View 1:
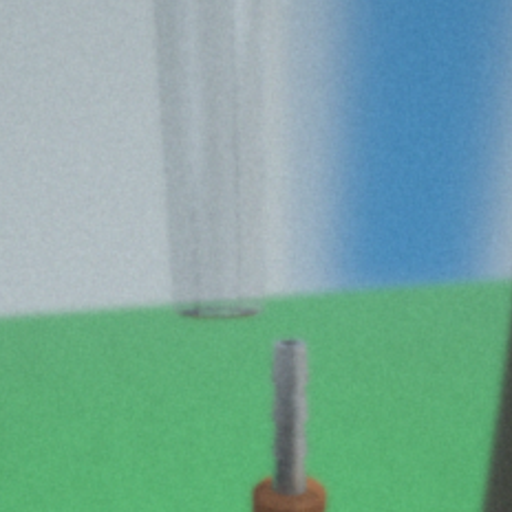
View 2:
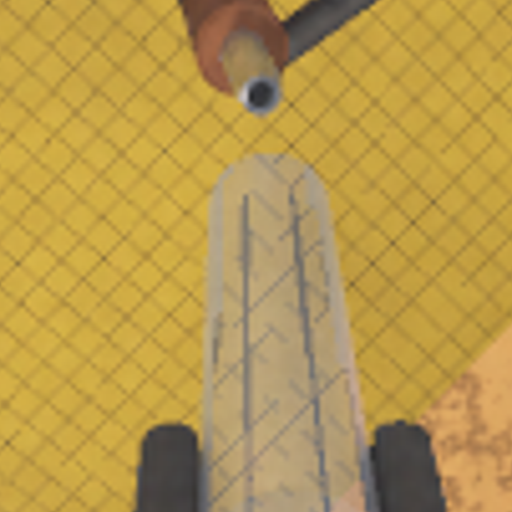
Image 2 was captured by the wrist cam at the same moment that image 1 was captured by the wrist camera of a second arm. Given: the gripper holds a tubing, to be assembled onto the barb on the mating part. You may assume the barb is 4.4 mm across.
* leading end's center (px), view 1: [219, 312]
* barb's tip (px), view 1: [289, 343]
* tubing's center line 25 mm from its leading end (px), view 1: [209, 53]
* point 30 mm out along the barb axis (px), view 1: [291, 2]
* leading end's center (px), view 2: [269, 209]
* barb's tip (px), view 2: [261, 95]
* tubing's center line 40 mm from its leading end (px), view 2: [283, 442]
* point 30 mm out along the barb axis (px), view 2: [305, 199]
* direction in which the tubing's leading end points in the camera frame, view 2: [-0.04, -0.39, 0.92]
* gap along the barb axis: 2.1 mm
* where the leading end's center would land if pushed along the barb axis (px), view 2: [266, 202]
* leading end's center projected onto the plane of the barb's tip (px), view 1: [220, 331]
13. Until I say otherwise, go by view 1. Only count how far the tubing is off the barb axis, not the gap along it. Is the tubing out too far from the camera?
Yes
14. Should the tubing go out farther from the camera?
No
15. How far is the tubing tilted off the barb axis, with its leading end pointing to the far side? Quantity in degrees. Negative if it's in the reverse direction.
-6
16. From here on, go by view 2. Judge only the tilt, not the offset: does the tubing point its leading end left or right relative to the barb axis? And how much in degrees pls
right, 6 degrees
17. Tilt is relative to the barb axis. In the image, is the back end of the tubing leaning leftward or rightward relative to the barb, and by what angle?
Leftward, 6°
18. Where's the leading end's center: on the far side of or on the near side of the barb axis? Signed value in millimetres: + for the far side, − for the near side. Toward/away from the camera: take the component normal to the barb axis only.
9.0
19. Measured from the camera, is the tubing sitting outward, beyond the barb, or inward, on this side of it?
Outward
